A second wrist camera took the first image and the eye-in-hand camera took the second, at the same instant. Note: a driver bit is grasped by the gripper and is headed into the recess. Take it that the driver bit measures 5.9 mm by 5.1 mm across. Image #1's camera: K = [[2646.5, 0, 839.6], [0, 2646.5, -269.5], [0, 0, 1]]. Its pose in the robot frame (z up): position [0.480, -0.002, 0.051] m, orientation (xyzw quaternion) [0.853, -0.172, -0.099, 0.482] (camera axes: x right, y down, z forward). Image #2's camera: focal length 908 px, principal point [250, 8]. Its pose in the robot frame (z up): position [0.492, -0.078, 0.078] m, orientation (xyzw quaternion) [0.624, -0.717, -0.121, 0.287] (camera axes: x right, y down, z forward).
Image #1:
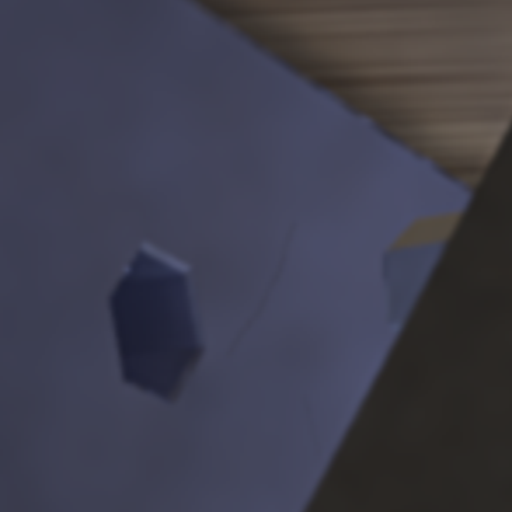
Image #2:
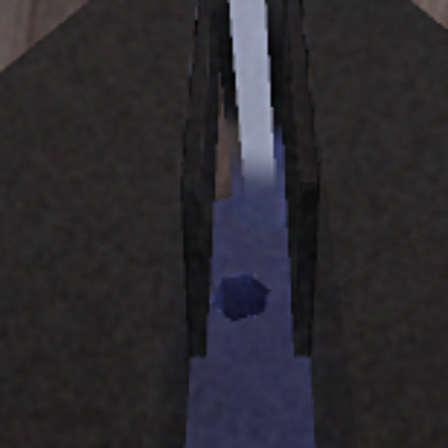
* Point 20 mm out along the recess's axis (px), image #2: [227, 157]
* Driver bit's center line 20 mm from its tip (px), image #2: [252, 58]
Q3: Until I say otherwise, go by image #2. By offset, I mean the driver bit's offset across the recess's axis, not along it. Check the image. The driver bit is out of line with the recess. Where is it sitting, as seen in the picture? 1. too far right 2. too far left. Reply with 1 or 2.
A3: 1
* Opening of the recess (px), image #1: [158, 323]
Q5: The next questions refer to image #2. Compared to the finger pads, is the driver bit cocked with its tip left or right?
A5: Right
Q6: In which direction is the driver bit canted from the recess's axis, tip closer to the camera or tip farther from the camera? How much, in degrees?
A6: Closer, 1°
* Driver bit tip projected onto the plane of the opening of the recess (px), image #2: [267, 279]
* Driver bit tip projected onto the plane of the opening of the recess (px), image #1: [207, 321]
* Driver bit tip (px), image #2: [263, 215]
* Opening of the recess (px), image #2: [240, 295]
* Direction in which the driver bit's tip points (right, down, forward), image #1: [-0.92, 0.20, 0.33]
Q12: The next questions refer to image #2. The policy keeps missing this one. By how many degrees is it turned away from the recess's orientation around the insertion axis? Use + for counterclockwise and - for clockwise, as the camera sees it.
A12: -15°
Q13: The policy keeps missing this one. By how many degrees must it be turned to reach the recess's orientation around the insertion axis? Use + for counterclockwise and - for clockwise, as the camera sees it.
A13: 15°
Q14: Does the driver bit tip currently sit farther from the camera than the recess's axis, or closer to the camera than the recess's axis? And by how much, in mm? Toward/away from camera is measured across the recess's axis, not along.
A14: Farther, 2 mm
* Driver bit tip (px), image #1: [412, 291]
